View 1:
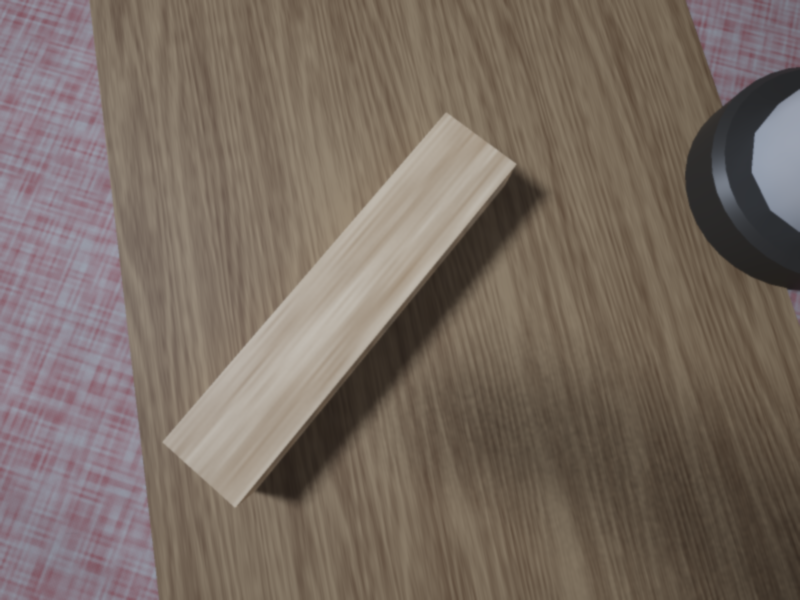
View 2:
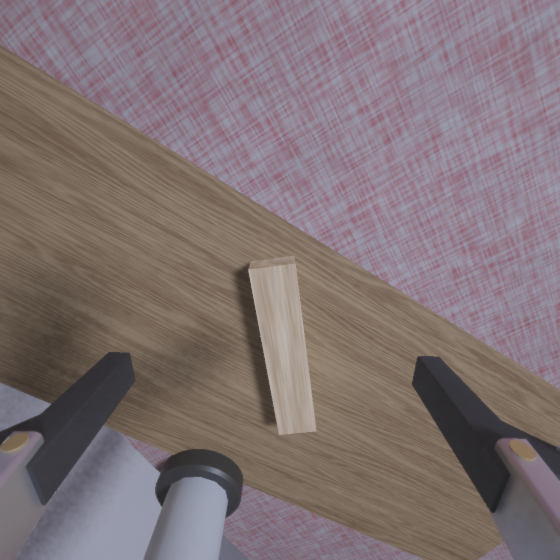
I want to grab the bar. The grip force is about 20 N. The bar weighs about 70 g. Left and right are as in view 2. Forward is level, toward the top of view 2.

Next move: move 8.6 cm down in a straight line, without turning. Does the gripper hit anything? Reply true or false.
false
